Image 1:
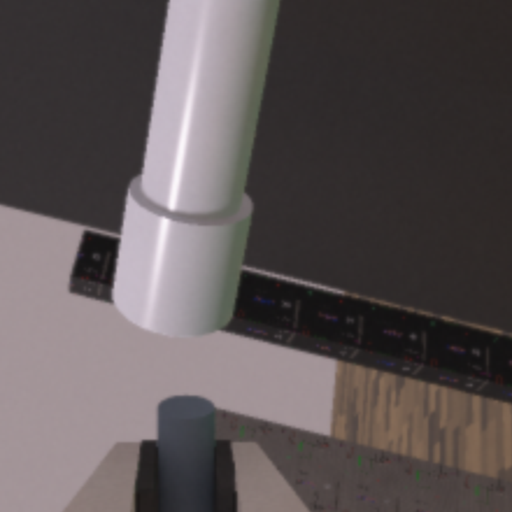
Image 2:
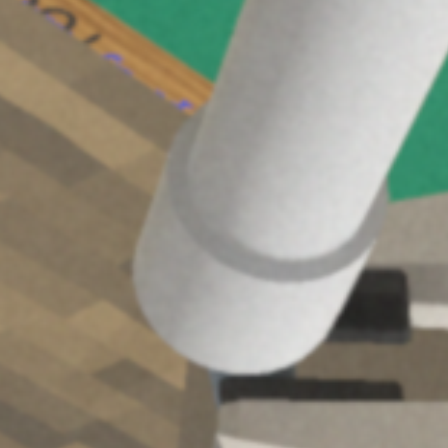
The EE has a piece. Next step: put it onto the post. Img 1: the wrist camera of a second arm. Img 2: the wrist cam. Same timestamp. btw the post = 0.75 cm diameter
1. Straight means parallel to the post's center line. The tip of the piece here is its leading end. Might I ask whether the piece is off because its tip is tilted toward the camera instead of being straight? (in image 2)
Yes

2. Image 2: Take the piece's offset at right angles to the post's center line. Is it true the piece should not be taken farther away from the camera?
No

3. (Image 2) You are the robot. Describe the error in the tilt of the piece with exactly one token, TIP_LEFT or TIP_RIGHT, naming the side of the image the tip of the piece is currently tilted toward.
TIP_LEFT

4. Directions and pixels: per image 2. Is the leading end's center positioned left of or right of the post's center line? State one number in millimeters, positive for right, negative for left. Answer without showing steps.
0

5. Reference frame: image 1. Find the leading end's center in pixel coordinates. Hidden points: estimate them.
(172, 303)

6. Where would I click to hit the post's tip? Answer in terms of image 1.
(186, 406)

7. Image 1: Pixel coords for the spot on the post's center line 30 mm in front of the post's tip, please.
(186, 179)

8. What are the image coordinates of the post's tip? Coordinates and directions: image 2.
(242, 313)

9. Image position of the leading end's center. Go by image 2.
(236, 279)

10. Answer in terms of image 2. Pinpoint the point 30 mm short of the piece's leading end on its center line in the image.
(324, 74)

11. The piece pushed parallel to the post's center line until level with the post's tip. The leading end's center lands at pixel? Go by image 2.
(246, 334)

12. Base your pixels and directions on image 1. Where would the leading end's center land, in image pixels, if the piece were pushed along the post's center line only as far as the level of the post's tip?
(172, 407)

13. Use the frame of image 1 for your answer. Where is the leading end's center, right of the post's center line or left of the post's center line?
Left

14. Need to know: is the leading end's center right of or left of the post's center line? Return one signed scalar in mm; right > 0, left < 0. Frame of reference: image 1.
-2
